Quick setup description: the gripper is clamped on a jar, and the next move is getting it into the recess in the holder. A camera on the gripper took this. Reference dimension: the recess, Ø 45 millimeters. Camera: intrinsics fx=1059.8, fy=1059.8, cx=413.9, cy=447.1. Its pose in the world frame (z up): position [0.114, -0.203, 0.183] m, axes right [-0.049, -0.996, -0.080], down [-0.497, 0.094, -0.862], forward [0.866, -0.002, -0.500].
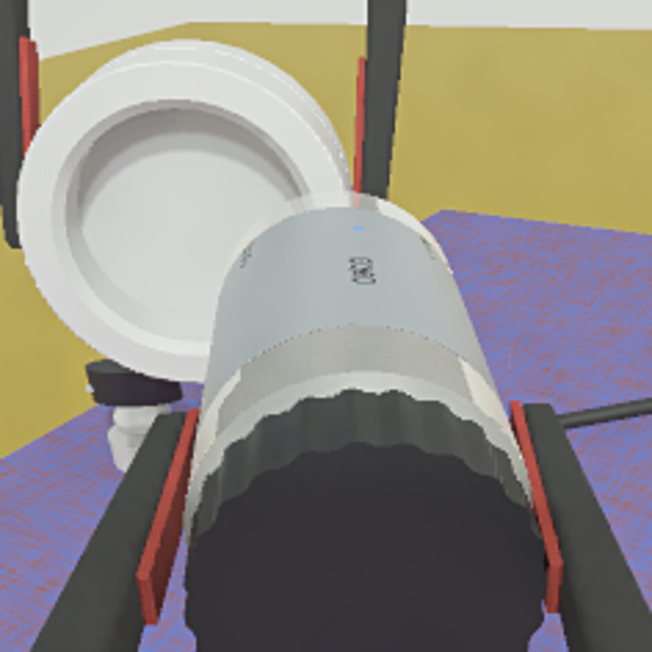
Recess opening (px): (186, 235)
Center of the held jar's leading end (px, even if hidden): (337, 303)
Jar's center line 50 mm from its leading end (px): (352, 437)
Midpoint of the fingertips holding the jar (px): (356, 425)
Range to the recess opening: 20.4 cm
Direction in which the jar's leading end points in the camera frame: [-0.10, -0.49, 0.87]
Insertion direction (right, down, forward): [-0.05, -0.50, 0.87]
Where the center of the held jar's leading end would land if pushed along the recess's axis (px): (338, 277)
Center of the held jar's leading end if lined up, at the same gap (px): (176, 259)
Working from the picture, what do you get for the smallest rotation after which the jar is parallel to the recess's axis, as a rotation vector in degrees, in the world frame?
[0, 0, -3]
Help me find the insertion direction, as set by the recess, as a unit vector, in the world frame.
[1.00, 0.00, 0.00]
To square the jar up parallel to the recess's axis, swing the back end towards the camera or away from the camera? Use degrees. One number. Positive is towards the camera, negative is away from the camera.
-1
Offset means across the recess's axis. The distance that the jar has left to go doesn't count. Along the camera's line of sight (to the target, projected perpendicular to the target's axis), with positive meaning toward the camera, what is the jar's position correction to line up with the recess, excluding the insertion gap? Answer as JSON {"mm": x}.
{"mm": 1.0}
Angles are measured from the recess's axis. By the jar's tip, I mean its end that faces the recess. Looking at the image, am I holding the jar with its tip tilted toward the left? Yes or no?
Yes
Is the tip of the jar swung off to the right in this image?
No.
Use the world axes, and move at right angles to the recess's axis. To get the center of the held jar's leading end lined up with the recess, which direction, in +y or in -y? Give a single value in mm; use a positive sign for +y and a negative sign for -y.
27.0
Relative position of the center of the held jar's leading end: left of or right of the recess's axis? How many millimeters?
Right, 29.1 mm
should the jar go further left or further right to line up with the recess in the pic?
further left
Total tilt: 3 degrees
